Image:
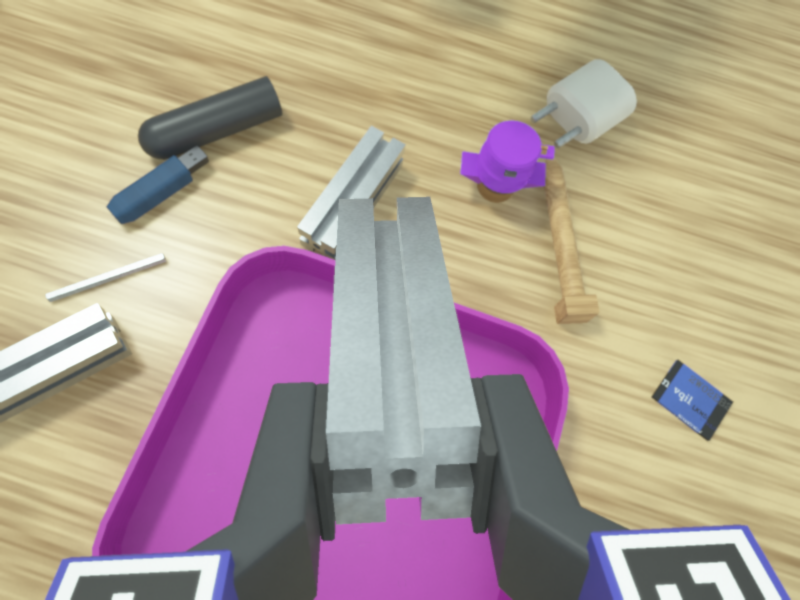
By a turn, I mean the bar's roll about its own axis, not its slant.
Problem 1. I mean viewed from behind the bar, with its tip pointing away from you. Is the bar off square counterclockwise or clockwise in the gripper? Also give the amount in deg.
0°

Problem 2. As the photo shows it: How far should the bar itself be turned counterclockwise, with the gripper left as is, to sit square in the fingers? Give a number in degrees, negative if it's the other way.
0

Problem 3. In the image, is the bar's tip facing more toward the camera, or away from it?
away
